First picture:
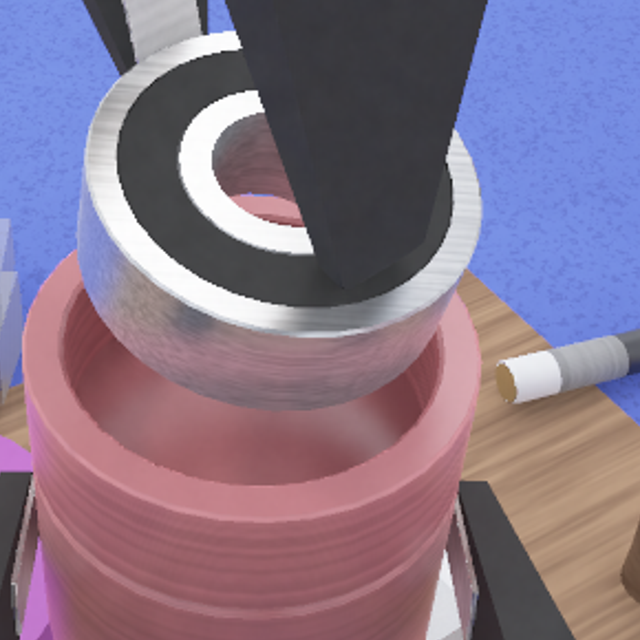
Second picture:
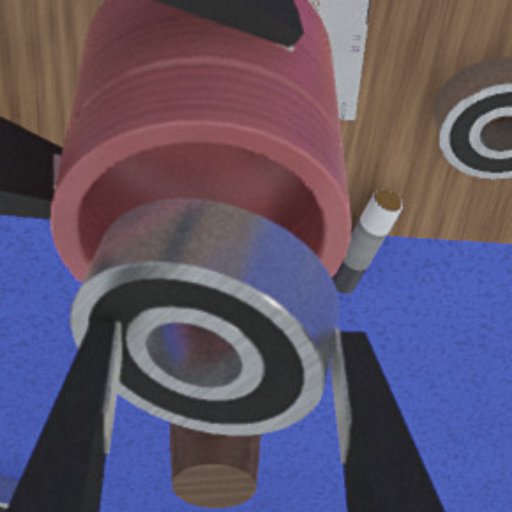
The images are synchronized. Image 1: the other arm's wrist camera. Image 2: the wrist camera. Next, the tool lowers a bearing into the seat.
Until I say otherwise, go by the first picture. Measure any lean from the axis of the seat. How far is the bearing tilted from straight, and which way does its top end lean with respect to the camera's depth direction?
11 degrees, top end toward the camera
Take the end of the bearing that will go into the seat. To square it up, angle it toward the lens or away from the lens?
Toward the lens
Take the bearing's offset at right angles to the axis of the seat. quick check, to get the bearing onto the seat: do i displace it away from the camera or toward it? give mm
toward the camera, 4.0 mm
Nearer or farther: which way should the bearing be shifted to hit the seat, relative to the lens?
Nearer
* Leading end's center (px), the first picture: (263, 247)
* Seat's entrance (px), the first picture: (251, 333)
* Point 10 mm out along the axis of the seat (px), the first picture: (254, 261)
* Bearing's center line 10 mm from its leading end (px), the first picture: (281, 185)
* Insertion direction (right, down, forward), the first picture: [-0.02, 0.79, 0.62]
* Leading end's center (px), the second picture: (216, 289)
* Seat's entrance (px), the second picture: (200, 235)
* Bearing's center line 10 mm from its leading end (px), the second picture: (198, 340)
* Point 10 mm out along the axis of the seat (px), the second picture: (198, 284)
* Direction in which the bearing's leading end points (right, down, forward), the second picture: [0.27, -0.61, 0.75]
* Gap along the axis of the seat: 0.0084 m
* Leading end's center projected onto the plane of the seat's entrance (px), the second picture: (217, 248)
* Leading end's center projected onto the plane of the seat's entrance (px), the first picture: (260, 307)
